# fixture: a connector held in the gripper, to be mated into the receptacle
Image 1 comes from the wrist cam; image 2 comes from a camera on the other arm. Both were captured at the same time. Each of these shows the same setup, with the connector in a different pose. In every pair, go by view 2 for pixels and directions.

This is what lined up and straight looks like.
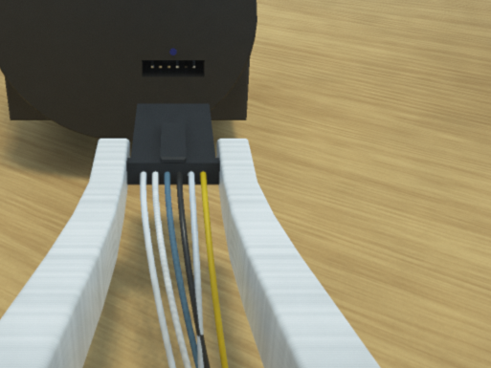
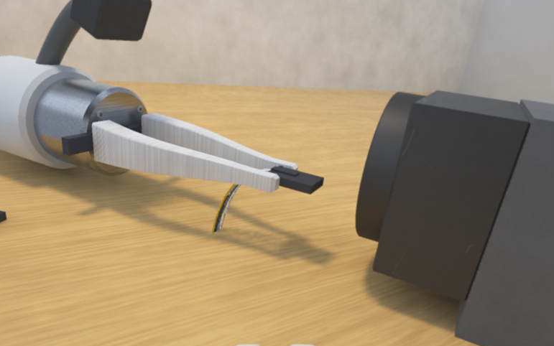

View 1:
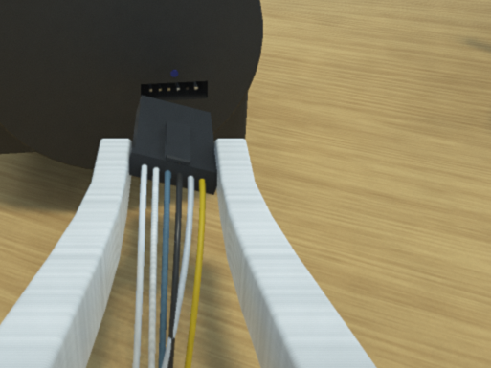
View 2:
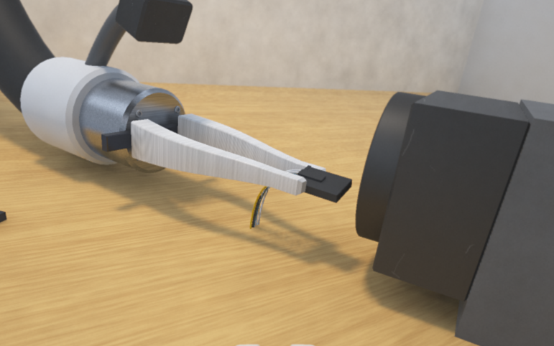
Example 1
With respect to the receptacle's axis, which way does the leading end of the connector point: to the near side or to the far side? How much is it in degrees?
near side, 6°
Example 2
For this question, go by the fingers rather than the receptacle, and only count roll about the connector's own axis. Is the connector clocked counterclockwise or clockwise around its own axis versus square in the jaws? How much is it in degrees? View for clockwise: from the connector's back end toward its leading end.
clockwise, 16°
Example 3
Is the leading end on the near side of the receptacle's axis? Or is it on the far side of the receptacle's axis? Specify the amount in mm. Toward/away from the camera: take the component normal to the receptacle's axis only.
far side, 1.5 mm
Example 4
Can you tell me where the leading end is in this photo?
(344, 191)
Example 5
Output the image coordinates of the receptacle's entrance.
(367, 199)
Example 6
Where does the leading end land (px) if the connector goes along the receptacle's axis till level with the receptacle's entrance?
(368, 197)
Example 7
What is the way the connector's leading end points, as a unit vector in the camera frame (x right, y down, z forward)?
[0.82, 0.31, -0.47]

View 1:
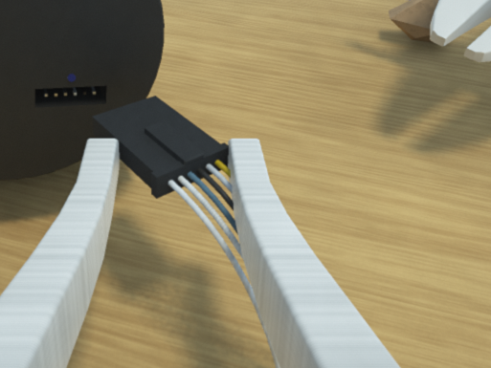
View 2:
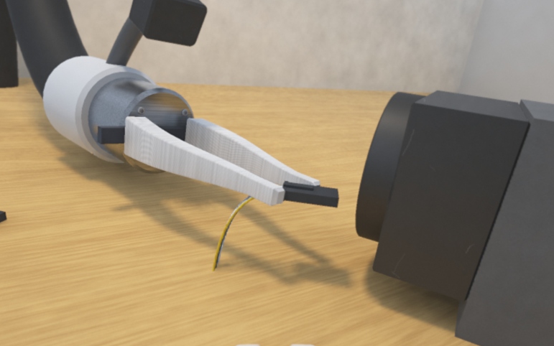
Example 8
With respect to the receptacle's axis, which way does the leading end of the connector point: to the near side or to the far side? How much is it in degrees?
far side, 18°
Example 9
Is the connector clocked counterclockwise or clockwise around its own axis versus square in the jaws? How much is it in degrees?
clockwise, 2°
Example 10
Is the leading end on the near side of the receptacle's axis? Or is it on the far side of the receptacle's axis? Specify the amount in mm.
near side, 11.0 mm
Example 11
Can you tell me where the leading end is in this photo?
(337, 197)
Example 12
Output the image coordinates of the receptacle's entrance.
(367, 199)
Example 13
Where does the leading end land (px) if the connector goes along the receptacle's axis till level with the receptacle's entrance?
(361, 204)
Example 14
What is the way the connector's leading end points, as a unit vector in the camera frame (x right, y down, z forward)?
[0.99, 0.14, -0.08]

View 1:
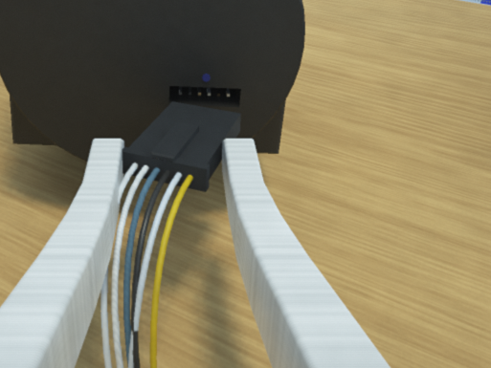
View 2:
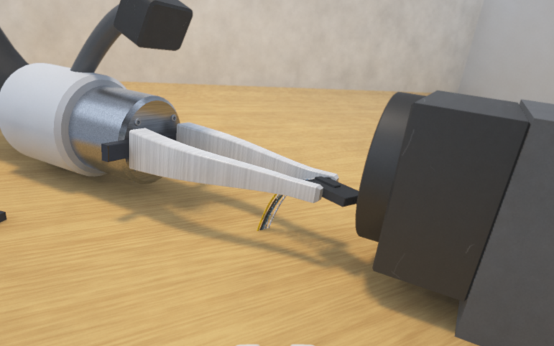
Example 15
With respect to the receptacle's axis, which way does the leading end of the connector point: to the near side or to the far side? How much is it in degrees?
near side, 20°
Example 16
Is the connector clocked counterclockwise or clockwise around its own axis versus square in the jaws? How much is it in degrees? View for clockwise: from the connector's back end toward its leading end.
0°
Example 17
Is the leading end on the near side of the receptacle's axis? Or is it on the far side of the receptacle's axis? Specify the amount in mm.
far side, 0.7 mm
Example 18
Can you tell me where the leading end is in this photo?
(354, 200)
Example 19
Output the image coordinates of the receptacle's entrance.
(367, 199)
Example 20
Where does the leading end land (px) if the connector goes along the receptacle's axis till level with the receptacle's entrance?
(365, 203)
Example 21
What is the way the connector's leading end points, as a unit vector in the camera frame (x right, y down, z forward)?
[0.65, 0.37, -0.66]
